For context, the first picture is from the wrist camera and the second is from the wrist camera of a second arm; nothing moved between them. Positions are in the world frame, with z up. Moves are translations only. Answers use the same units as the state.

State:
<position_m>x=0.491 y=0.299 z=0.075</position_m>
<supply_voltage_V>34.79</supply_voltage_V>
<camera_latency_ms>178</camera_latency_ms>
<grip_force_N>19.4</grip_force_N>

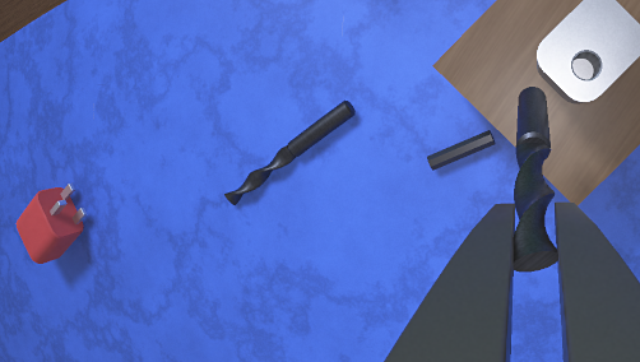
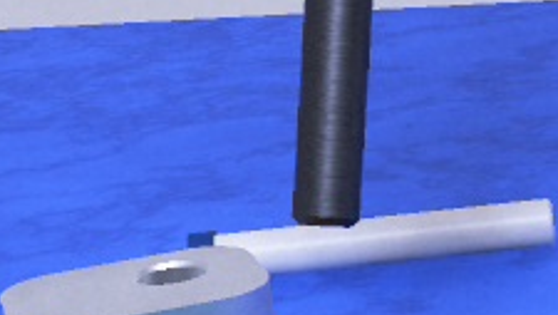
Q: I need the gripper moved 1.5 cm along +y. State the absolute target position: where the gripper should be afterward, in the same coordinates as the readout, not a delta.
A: x=0.491 y=0.314 z=0.075
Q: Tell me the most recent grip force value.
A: 19.4 N
